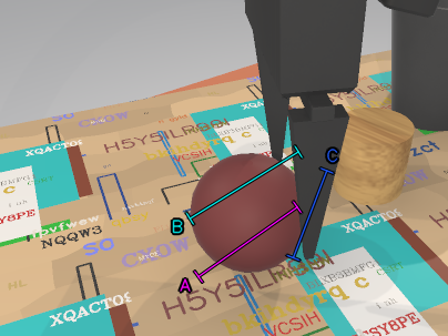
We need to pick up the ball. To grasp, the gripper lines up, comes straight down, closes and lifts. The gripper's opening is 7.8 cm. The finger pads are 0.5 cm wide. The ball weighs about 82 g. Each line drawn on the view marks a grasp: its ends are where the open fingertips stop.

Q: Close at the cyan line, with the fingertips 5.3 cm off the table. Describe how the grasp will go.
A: It slips out of the fingers as they lift.
